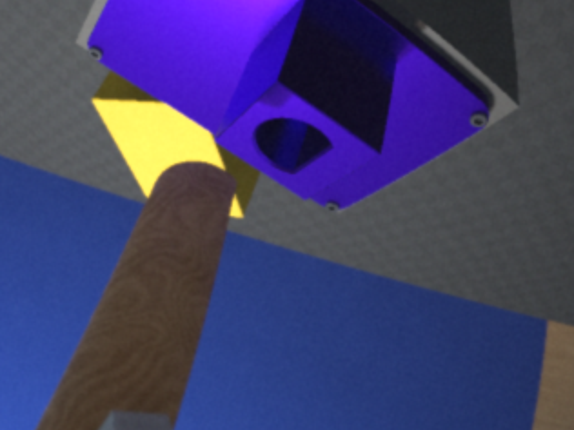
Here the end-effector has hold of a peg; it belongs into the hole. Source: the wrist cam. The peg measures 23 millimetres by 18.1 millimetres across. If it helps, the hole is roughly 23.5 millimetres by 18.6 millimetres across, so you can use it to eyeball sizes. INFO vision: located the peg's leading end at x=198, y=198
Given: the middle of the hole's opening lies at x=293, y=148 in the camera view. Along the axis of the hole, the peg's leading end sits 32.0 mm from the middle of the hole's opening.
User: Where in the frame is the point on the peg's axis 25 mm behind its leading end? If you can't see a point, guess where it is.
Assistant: x=177, y=263

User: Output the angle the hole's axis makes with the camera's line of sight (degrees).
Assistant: 52

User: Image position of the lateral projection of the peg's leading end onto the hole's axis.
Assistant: x=259, y=241

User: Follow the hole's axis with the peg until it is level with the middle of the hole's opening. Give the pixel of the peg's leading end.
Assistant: x=238, y=106

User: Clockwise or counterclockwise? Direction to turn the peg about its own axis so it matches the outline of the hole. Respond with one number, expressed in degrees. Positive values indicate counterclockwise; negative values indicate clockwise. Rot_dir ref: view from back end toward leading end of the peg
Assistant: -13

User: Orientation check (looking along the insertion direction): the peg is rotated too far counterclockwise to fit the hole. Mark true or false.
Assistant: True

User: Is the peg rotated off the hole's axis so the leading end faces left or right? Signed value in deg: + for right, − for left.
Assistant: -6

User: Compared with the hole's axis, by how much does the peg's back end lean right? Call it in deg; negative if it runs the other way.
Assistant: 6

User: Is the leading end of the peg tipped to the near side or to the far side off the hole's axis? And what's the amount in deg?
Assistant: 25° to the far side

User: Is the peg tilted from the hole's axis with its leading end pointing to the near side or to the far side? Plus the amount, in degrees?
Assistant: 25° to the far side

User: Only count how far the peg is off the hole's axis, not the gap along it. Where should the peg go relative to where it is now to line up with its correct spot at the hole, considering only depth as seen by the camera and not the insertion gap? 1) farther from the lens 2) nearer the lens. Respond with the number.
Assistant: 1

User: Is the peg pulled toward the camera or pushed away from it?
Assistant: pulled
